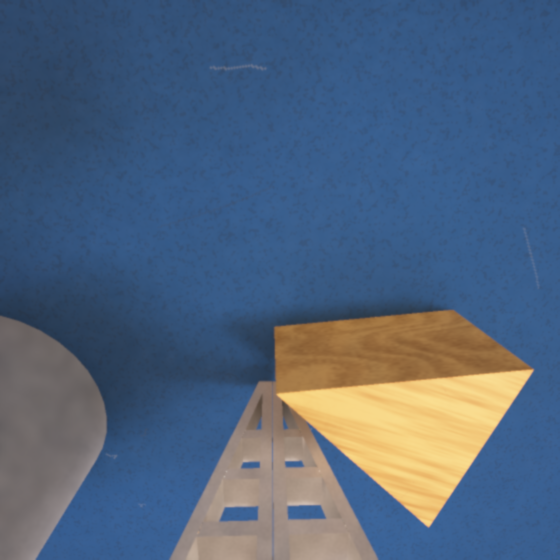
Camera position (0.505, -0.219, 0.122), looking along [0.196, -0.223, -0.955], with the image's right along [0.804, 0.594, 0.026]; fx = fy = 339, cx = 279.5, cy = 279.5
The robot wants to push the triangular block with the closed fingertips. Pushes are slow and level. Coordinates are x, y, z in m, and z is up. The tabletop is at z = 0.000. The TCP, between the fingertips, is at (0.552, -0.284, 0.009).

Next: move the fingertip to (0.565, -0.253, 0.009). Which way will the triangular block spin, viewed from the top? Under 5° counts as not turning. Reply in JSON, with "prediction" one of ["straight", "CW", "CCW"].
{"prediction": "CW"}

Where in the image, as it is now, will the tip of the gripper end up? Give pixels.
(348, 351)

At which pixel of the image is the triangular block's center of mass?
(389, 390)

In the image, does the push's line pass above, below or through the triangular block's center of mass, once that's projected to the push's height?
Above it

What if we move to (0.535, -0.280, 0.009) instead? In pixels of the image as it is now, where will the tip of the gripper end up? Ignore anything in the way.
(240, 360)

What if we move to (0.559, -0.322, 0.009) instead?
(231, 462)

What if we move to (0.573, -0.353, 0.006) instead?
(219, 517)
